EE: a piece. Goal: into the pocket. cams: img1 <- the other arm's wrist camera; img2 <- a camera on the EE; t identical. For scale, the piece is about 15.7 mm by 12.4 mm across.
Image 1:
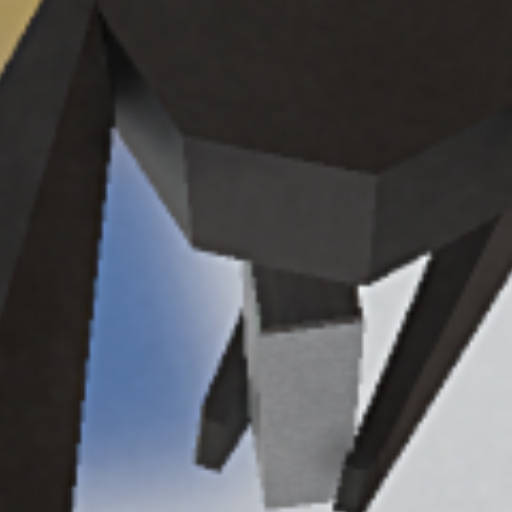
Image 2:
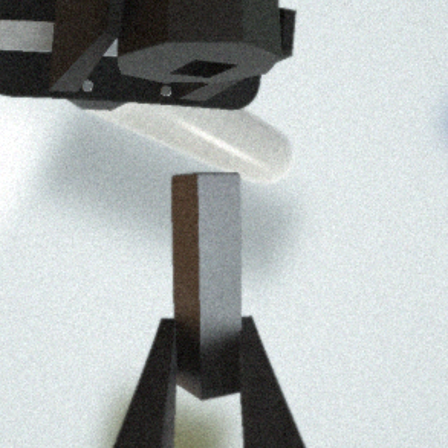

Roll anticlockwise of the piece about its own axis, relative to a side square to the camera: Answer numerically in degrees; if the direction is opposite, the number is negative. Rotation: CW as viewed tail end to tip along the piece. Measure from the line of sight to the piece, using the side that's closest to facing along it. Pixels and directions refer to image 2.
-29
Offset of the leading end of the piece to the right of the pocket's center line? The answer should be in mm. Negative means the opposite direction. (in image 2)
-0.1
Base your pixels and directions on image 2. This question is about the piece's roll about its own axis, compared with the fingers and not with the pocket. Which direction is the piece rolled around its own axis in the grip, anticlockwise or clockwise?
Clockwise
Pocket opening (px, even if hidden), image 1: (301, 133)
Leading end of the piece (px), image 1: (300, 269)
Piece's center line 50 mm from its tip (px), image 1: (298, 435)
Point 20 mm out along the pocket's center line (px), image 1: (300, 233)
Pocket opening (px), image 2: (202, 69)
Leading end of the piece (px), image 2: (204, 173)
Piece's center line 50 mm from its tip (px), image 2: (207, 357)
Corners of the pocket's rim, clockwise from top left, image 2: (168, 73), (195, 59), (239, 65), (209, 78)
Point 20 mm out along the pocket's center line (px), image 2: (204, 142)
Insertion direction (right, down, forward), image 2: [-0.02, -1.00, -0.03]
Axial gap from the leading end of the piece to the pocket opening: 28.5 mm
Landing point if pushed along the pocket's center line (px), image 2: (202, 69)
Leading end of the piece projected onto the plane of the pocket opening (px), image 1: (302, 133)
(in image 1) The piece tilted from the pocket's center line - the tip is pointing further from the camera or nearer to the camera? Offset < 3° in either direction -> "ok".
ok
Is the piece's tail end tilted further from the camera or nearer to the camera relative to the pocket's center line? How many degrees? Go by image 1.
0°
